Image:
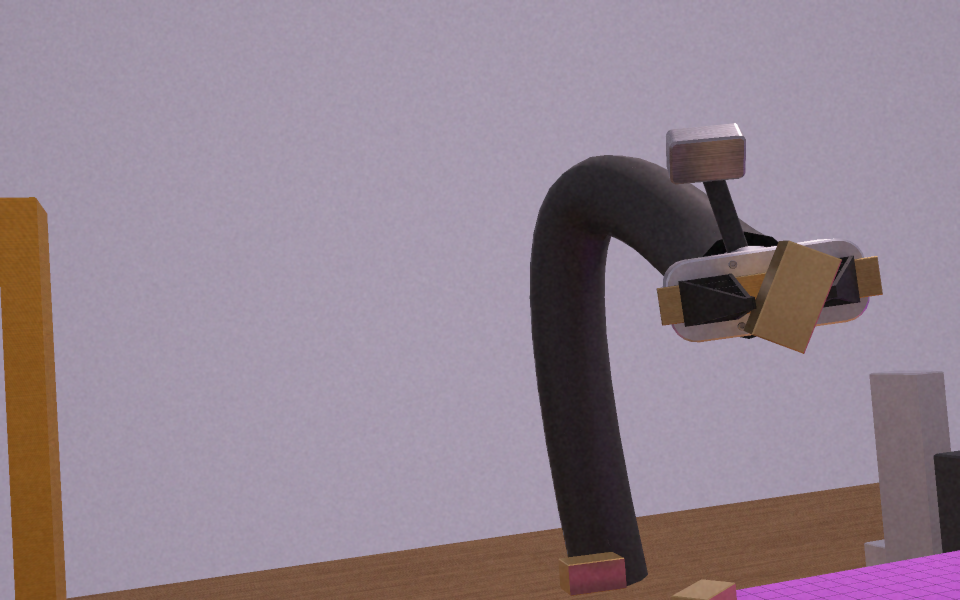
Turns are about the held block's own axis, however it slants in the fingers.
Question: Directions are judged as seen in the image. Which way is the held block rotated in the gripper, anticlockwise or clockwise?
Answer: Clockwise

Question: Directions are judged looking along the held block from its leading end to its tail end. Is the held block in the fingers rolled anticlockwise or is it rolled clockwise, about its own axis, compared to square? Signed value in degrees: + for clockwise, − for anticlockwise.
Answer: 29

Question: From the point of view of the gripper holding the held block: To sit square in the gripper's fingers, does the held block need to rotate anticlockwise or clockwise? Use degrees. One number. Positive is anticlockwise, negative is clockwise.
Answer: -29
